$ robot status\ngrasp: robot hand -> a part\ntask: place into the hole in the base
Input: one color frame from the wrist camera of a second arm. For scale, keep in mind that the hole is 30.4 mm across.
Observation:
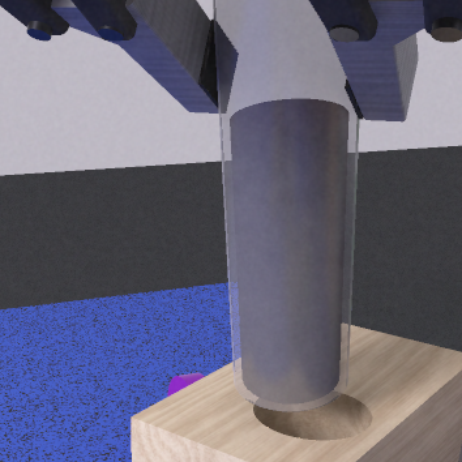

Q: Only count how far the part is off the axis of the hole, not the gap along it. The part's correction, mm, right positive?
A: 6 mm
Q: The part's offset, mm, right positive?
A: -6 mm
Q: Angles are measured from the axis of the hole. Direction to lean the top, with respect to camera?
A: Away from the camera.
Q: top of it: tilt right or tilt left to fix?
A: right
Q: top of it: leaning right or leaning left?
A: left
